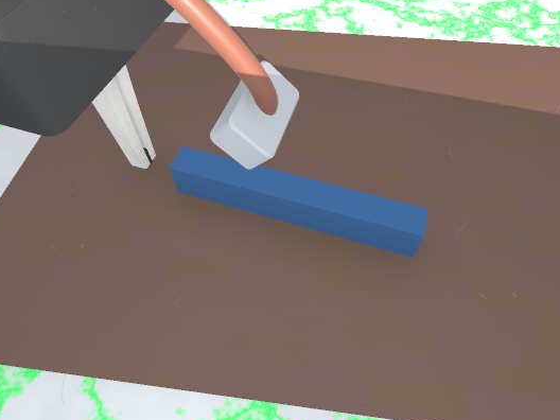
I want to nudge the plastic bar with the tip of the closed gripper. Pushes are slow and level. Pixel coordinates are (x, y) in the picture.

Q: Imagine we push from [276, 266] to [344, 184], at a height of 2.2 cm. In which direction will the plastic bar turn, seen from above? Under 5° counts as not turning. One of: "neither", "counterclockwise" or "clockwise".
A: counterclockwise
